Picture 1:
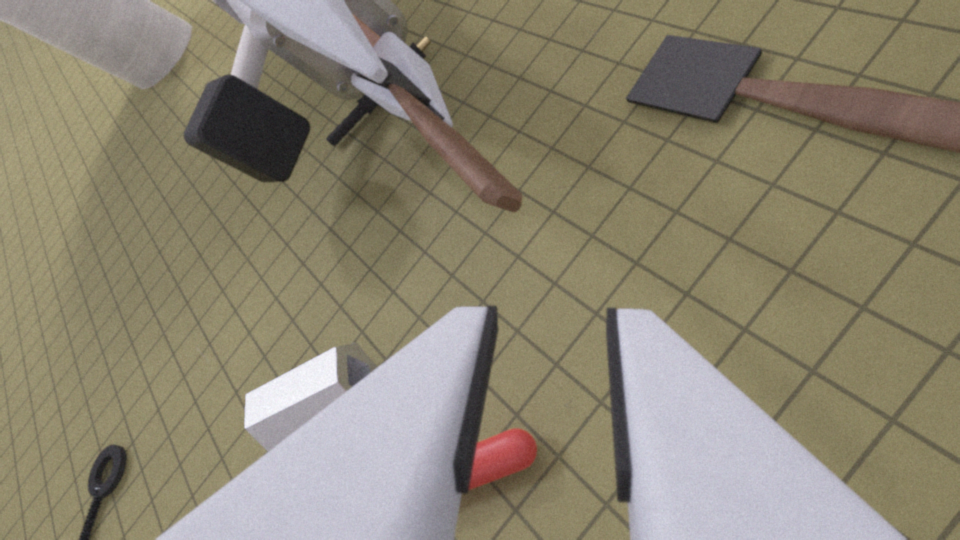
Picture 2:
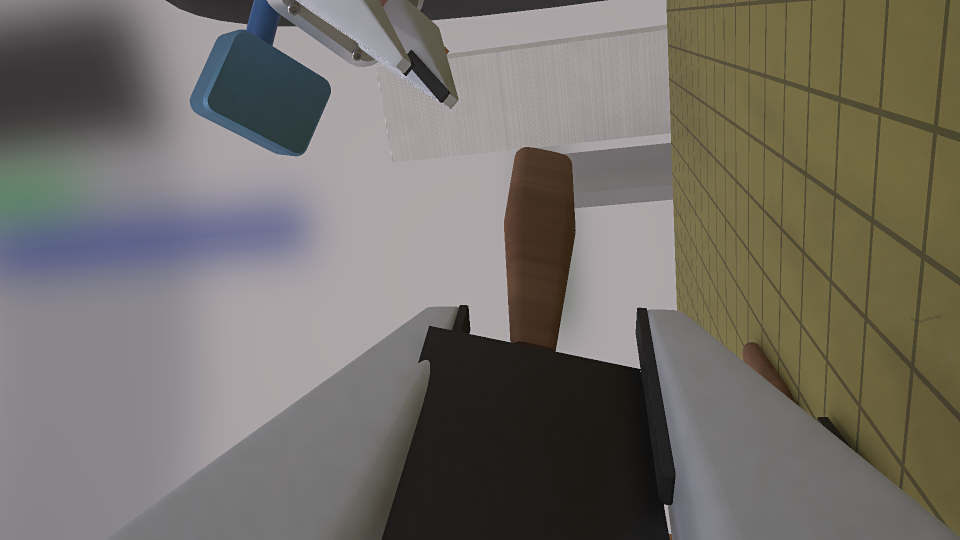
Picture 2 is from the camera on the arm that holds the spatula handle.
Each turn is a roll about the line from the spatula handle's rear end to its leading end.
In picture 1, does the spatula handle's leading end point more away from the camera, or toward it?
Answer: toward

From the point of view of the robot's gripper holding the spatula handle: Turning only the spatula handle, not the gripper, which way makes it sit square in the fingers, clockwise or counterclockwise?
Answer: counterclockwise

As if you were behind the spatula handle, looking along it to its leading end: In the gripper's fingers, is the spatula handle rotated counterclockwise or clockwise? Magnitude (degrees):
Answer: clockwise, 14°

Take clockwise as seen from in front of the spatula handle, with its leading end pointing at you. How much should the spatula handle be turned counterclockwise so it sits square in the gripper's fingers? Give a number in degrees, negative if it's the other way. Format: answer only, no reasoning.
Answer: -14

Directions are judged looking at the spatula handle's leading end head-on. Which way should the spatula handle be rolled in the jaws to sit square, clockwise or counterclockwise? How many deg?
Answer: clockwise, 14°
